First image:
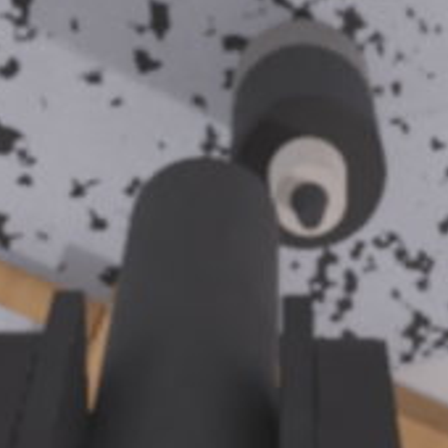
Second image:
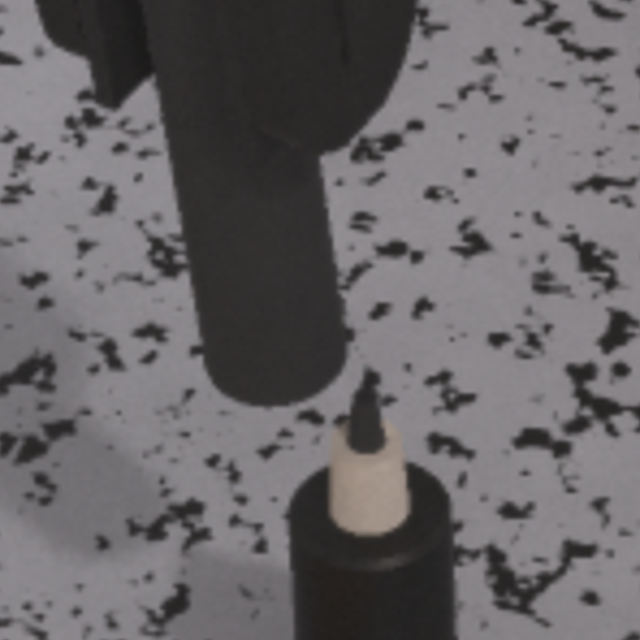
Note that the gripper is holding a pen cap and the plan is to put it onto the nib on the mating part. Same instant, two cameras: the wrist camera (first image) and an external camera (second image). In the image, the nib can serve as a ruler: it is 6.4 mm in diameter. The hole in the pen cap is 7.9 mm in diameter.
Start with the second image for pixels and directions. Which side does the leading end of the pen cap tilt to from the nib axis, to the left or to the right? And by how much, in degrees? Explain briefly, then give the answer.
Leading end at [276, 356]
20 mm back along its center line: [248, 183]
If it were straight, that would be at [265, 168]
The difference has a component of 17.5 px to the left
At about 12.69 px/mm, that's 17.5 / 12.69 = 1.4 mm
Its tail end leans asin(1.4 / 20) = 4° that way, so its leading end points to the right
Answer: right, 4°
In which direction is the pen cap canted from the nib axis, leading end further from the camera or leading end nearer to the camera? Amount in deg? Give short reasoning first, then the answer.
If it were straight, the pen cap would be seen about 48° from end-on
It's seen about 43° from end-on
Its tail end leans 48 - 43 = 5° nearer to the camera, so its leading end points further from the camera
Answer: further, 5°
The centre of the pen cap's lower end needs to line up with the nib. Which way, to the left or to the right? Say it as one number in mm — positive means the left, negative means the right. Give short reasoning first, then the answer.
Leading end at [276, 356], nib at [364, 395]
Gap along the axis ≈ 0.7 mm
Pushed straight on, it lands at [277, 362]
Its miss has a component of 85.1 px to the left
Scale that way ≈ 12.39 px/mm
Offset = 85.1 / 12.39 = 6.9 mm
Answer: -6.9
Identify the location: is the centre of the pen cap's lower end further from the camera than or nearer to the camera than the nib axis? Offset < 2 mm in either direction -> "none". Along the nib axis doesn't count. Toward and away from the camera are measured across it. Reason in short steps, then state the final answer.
The second image: leading end at [276, 356], nib at [364, 395]
The first image: leading end at [204, 225], nib at [310, 218]
Let g be the gap along the axis, d the offset away from the second image's camera, and s the offset to the right in the second image
s ≈ -6.9 mm
In the second image it looks 3.5 mm out along the axis: 0.74 g + 0.68 d + 0.01 s = 3.5
In the first image it looks -0.1 mm out along the axis: 0.29 g - 0.82 d - 0.49 s = -0.1
Solving: g = 0.7 mm, d = 4.5 mm
Answer: further
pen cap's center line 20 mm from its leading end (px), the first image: [192, 342]
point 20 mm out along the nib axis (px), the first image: [317, 305]
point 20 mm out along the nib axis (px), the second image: [355, 208]
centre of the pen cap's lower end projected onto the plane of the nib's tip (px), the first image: [205, 223]
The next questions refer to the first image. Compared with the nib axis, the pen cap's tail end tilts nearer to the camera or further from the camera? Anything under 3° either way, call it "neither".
further
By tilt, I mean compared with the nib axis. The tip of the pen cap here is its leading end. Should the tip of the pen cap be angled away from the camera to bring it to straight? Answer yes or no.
yes
